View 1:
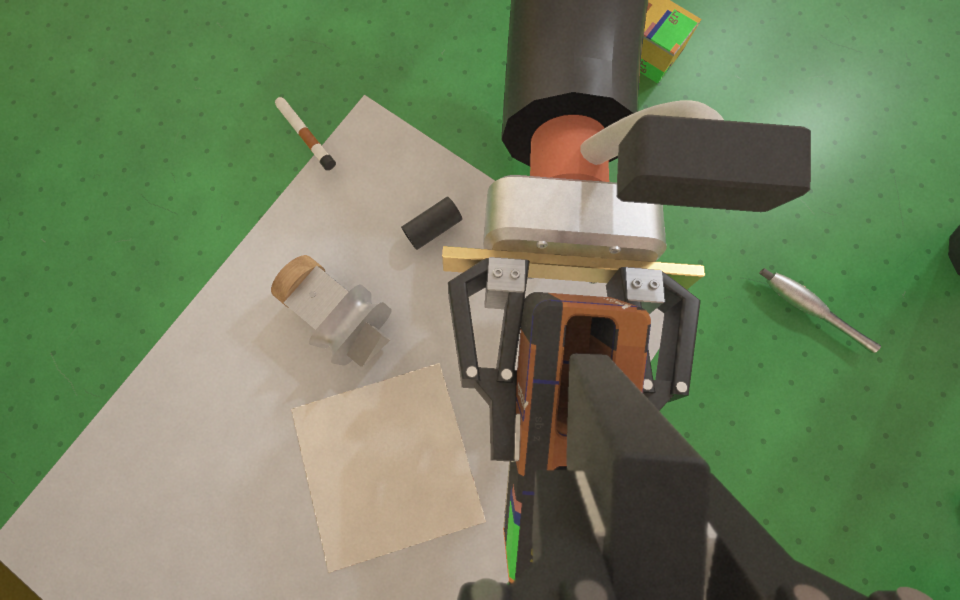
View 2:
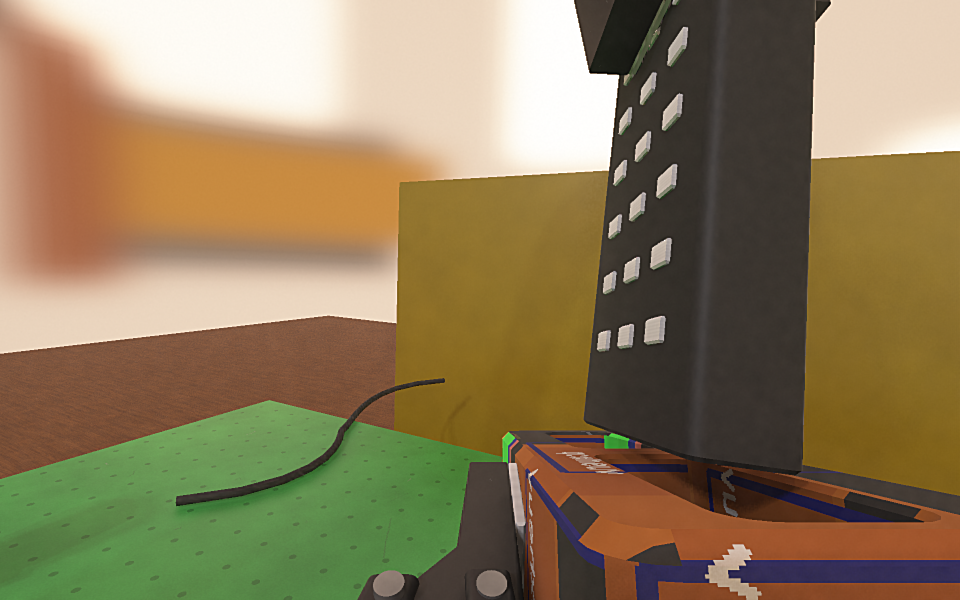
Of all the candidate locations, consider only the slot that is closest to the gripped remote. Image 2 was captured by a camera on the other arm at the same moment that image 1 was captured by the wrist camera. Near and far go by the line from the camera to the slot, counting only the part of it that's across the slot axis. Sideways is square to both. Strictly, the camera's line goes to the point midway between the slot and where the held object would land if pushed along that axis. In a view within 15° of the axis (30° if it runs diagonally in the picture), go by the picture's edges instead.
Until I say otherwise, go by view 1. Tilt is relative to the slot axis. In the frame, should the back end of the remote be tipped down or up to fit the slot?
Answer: down
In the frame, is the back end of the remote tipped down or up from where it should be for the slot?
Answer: up
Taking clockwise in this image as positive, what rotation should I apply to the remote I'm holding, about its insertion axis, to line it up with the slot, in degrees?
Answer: +3°
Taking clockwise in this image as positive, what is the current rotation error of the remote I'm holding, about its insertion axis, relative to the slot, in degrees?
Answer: -3°
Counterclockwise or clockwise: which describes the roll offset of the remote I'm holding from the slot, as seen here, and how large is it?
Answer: Counterclockwise, 3°.
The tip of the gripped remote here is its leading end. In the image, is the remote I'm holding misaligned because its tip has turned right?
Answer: Yes
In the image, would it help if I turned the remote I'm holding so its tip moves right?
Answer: No
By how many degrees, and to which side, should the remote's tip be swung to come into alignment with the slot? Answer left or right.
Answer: 8 degrees, left
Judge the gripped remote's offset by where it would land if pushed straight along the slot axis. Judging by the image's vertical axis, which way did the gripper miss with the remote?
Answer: Down
